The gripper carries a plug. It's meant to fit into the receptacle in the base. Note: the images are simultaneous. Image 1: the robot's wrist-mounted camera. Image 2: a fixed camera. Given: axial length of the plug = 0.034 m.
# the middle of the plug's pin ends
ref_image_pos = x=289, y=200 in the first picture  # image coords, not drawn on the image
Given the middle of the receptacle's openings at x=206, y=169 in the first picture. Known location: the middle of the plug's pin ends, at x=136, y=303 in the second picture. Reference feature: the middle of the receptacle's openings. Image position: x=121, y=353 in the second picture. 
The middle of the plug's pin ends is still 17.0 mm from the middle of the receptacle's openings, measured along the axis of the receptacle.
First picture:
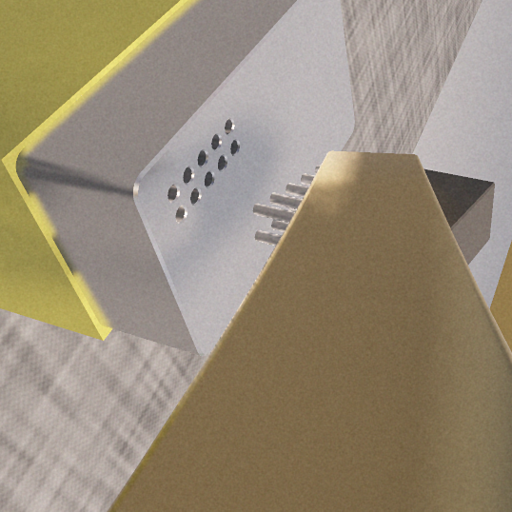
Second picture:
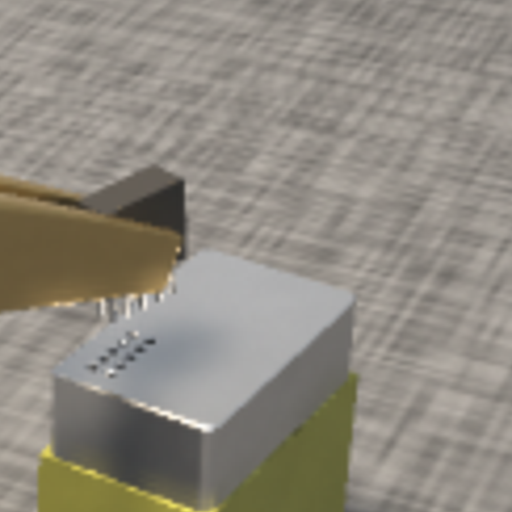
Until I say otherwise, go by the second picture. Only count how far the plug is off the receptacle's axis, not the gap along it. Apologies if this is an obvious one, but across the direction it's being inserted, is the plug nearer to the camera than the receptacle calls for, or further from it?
nearer
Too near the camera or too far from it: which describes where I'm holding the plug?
Too near the camera.
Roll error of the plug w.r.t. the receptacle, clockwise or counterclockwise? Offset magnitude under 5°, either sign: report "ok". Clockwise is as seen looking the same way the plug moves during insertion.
Clockwise
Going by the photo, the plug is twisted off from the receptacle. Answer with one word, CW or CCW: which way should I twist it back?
CCW
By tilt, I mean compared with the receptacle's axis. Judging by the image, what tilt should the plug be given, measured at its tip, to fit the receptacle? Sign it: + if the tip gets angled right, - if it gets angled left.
-5°
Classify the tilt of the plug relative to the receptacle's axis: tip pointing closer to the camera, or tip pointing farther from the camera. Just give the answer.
Farther
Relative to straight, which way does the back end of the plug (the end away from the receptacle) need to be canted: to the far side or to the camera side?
Far side
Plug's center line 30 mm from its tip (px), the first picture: x=441, y=236
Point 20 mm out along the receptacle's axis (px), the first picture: x=301, y=187
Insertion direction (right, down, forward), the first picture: [-0.92, -0.20, 0.35]
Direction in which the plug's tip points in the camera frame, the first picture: [-0.87, -0.22, 0.44]
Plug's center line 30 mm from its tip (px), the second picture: x=131, y=203
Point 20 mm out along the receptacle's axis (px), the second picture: x=124, y=288
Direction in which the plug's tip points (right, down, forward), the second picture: [0.13, 0.87, 0.48]
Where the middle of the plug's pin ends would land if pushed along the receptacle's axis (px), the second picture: x=133, y=358
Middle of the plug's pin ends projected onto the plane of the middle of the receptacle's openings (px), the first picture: x=210, y=184
